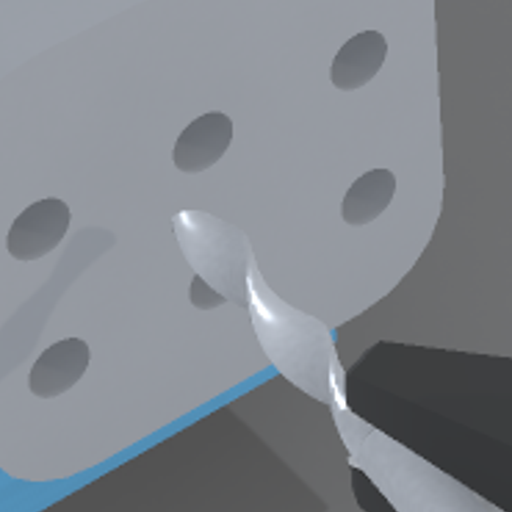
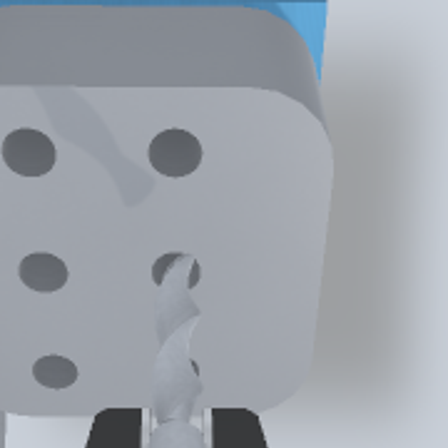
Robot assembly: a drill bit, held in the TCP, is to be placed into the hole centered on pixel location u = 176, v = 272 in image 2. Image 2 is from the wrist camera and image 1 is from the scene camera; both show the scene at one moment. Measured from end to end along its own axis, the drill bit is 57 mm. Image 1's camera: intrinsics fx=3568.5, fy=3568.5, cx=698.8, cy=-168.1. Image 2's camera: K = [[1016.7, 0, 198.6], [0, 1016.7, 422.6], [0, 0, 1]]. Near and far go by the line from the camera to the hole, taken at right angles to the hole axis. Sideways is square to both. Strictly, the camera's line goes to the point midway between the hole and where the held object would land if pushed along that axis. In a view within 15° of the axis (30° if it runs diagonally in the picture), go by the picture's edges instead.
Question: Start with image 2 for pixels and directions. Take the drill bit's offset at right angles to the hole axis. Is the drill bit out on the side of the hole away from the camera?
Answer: No
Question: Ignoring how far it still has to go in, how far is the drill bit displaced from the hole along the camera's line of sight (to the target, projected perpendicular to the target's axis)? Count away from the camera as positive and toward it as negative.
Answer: -6.6 mm
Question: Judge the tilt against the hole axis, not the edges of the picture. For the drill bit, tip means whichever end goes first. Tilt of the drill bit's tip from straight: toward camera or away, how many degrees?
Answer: Away, 5°
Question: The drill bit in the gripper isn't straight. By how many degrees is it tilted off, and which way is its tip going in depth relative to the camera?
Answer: 5°, tip away from the camera
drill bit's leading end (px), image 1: (194,222)
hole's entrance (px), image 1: (203,142)
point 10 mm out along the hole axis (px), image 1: (267,201)
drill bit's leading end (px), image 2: (178,269)
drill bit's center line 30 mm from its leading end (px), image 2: (176,428)
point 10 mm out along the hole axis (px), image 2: (175,320)
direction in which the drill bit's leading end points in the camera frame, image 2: [-0.01, -0.63, 0.77]
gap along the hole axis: 8.4 mm
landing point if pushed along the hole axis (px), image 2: (178,230)
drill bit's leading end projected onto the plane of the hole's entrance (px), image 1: (141,172)
